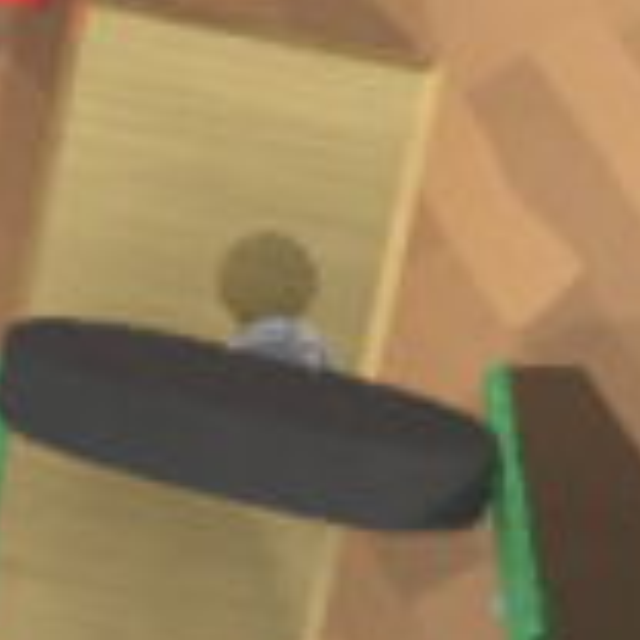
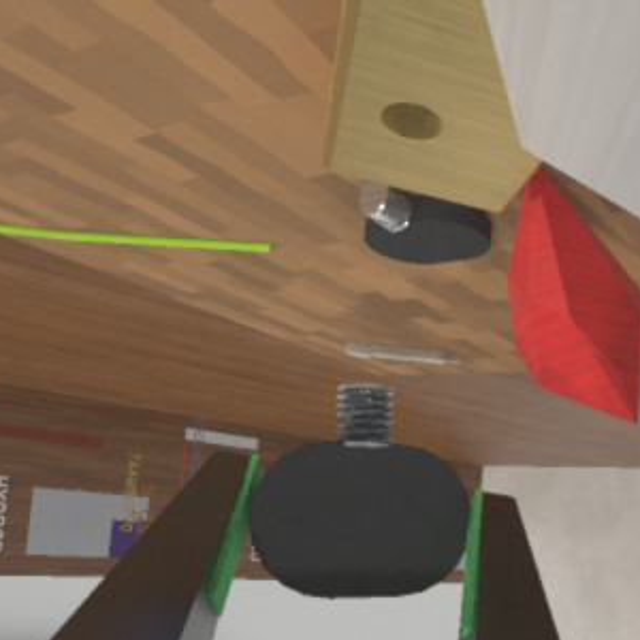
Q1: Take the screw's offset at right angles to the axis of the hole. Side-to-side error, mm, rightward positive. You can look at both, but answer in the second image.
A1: -3.4 mm

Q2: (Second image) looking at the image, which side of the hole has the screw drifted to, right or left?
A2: left

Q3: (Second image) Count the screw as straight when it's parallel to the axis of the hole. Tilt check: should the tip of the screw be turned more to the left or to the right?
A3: right

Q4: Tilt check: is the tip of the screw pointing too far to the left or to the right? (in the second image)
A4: left

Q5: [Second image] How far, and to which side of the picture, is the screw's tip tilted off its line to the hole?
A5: 5.1° to the left

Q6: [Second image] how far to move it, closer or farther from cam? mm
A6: farther, 1.9 mm

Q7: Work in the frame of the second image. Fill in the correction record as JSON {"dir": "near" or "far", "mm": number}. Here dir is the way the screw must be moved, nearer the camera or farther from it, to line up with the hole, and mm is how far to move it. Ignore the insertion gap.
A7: {"dir": "far", "mm": 1.9}

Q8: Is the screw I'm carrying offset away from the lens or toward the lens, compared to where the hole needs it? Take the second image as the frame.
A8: It's offset toward the lens.
